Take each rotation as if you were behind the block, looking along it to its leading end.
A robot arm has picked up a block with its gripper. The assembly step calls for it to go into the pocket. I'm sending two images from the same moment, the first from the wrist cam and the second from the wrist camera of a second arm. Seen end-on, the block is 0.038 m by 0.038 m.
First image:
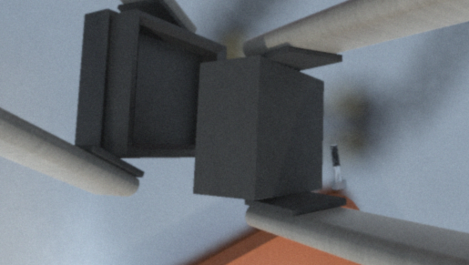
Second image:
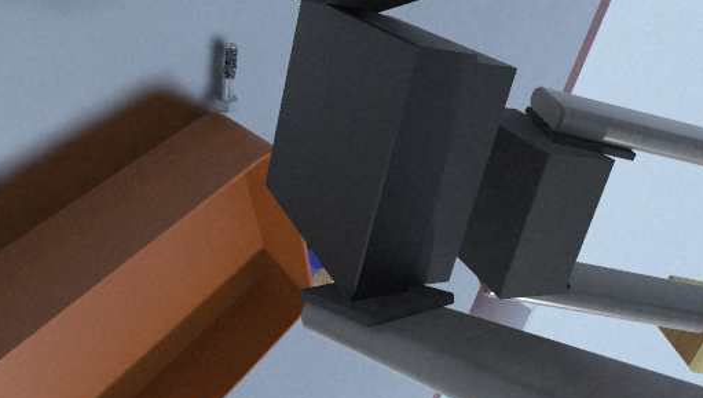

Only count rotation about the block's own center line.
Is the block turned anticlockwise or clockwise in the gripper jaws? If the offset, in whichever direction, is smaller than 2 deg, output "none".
Clockwise
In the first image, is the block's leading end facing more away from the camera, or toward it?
Away
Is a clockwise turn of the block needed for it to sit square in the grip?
No
